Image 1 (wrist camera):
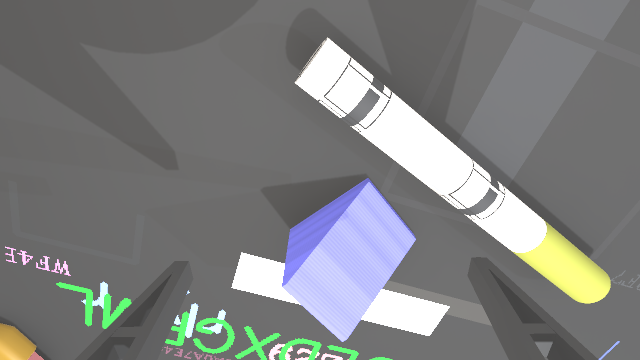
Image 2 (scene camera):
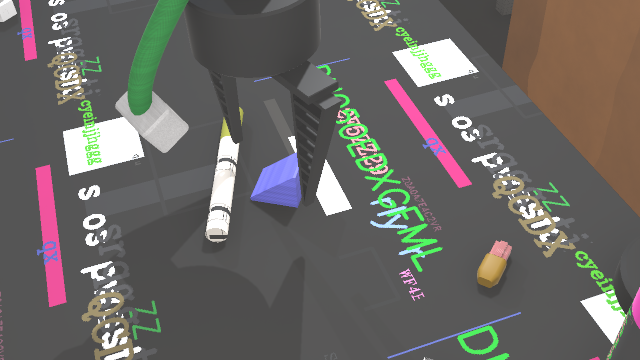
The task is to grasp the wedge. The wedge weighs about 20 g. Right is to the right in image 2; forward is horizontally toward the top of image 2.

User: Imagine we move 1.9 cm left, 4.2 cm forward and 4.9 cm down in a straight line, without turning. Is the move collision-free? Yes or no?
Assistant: No
